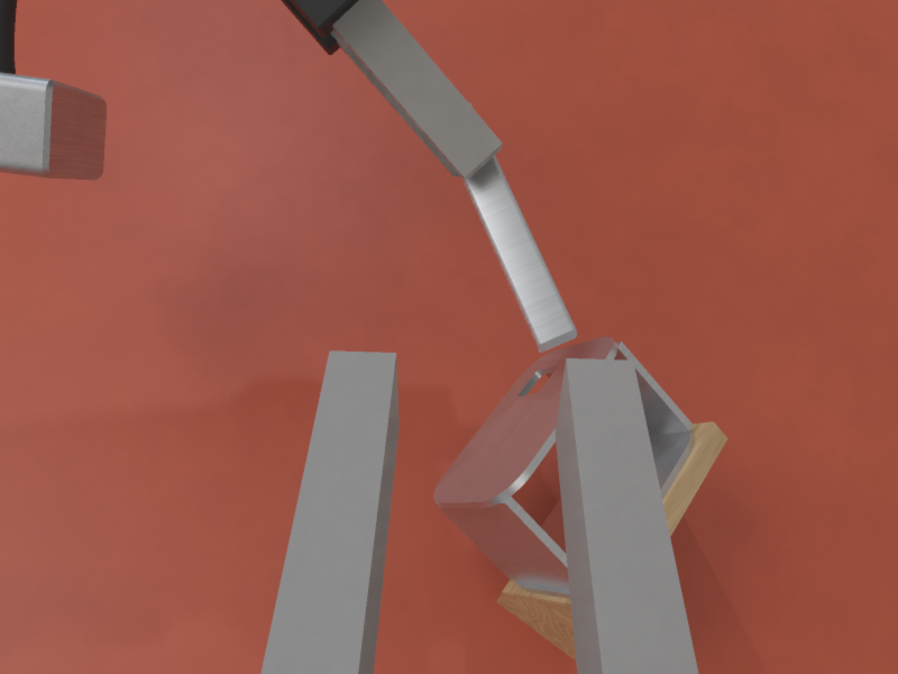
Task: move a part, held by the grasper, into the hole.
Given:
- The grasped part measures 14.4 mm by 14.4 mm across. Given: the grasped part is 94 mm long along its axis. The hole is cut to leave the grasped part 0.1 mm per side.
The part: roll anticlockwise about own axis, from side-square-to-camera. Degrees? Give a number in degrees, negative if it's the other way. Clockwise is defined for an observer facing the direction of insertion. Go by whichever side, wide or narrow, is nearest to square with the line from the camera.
2

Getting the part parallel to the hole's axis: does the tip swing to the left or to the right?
right

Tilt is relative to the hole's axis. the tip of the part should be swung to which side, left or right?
right

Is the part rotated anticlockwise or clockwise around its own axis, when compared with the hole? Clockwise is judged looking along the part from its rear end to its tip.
clockwise

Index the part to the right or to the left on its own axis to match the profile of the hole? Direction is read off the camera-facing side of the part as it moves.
right

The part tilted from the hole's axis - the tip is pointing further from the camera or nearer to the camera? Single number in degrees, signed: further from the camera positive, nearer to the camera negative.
-29

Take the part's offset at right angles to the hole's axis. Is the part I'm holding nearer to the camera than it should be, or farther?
It's nearer than it should be.

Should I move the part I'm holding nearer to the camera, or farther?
I should move it farther.

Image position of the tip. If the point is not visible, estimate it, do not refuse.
[557, 341]

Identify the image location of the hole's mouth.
[537, 381]

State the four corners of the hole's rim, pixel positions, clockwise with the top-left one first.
[537, 370], [559, 364], [538, 392], [516, 397]

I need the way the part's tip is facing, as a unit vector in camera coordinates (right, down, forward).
[0.37, 0.89, -0.26]

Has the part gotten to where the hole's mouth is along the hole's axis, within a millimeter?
no

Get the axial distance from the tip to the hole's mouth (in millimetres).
11.8

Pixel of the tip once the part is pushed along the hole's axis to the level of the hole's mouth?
[579, 365]
